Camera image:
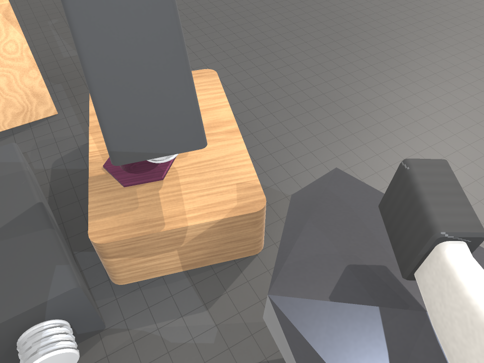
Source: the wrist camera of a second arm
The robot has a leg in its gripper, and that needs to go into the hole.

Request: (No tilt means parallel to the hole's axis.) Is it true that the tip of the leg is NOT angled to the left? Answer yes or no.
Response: yes
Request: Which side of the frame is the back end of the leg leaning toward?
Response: Left
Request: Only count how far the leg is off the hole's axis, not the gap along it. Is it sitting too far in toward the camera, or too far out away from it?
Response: Too far in toward the camera
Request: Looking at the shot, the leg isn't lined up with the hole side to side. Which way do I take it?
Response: Left
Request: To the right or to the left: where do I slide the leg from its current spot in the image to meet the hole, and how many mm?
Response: To the left, 8.7 mm
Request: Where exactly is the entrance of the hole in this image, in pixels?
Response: [140, 158]
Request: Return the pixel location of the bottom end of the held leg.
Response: [161, 149]
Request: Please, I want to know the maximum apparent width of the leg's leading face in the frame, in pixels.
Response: 39 px
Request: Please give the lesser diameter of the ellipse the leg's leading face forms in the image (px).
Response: 26 px
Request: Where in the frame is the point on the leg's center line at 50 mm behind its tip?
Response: [128, 23]
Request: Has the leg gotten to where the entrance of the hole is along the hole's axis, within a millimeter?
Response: No
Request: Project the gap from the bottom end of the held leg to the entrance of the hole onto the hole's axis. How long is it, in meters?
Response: 0.0084 m
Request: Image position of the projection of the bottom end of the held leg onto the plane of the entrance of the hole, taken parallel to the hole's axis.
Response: [164, 164]
